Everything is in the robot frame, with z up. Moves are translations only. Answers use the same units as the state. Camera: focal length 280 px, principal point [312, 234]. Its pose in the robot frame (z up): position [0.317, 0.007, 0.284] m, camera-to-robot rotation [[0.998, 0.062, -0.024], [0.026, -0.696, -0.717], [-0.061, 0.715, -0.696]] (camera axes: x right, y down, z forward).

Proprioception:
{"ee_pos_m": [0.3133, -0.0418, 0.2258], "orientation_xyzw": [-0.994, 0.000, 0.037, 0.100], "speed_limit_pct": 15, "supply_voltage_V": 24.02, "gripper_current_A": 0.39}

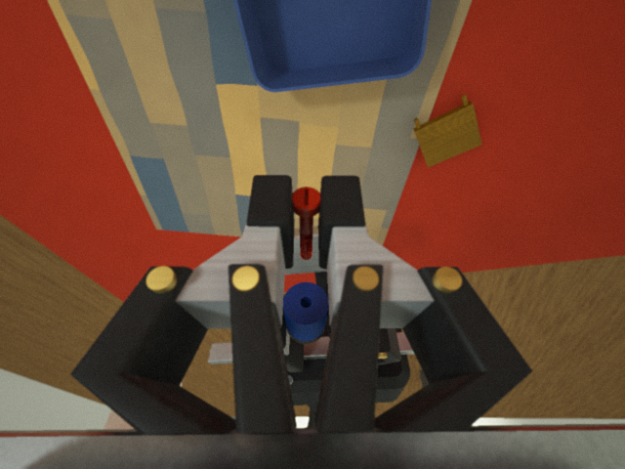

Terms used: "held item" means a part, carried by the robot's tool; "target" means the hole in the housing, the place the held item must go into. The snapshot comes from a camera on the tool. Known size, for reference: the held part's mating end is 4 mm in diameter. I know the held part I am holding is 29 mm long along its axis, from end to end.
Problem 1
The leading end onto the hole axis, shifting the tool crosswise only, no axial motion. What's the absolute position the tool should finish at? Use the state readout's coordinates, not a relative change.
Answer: [0.3135, -0.0421, 0.2288]

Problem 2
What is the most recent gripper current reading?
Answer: 0.39 A

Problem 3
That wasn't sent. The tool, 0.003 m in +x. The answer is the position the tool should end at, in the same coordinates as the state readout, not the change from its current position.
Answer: [0.3163, -0.0418, 0.2258]
